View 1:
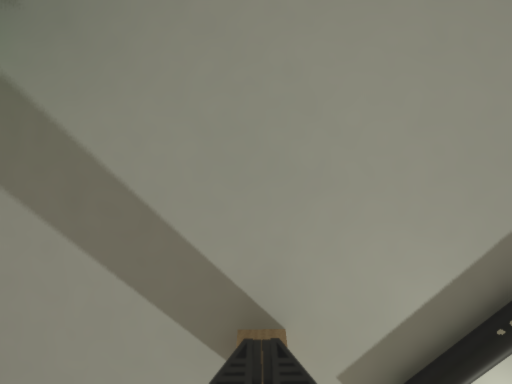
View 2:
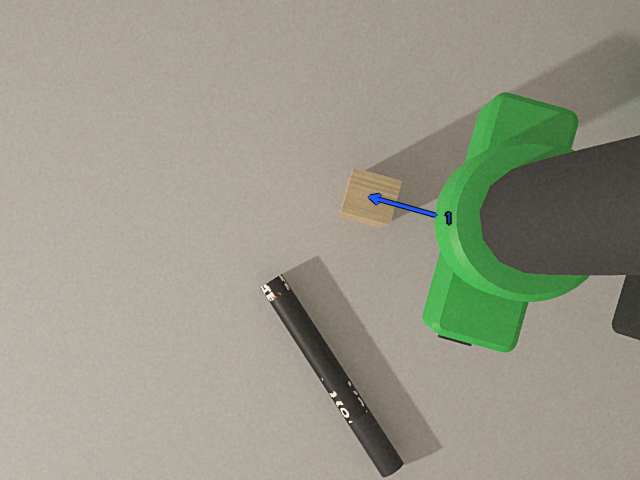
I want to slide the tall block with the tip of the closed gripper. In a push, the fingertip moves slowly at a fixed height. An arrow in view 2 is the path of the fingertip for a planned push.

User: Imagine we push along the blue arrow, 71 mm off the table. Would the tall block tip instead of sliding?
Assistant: Yes.

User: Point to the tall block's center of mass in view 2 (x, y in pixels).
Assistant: [367, 200]
